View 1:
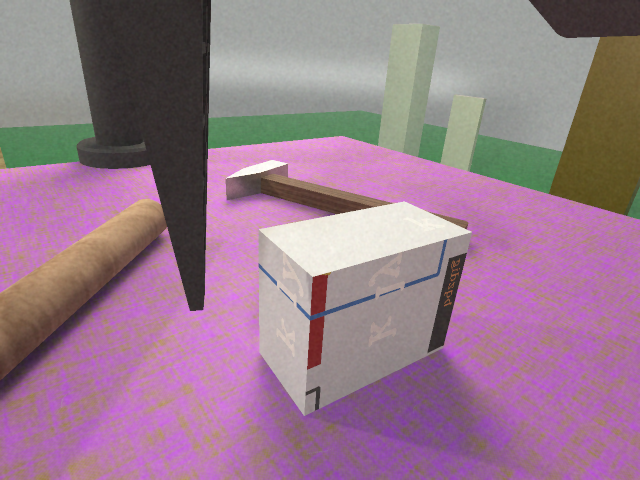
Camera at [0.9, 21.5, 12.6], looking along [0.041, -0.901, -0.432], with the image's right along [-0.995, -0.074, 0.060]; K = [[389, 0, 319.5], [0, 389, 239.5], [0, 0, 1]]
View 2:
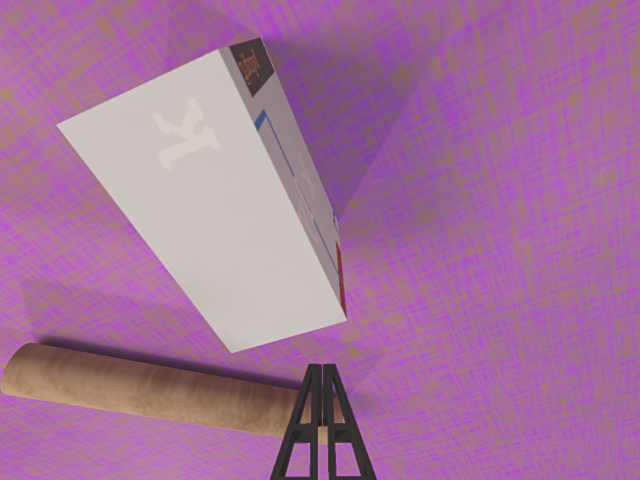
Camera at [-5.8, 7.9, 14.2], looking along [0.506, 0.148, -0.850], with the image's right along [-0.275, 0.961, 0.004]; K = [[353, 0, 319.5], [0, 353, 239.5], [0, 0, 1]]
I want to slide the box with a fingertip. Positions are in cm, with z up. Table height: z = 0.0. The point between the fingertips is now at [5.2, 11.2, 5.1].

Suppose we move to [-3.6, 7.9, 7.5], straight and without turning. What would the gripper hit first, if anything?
The box
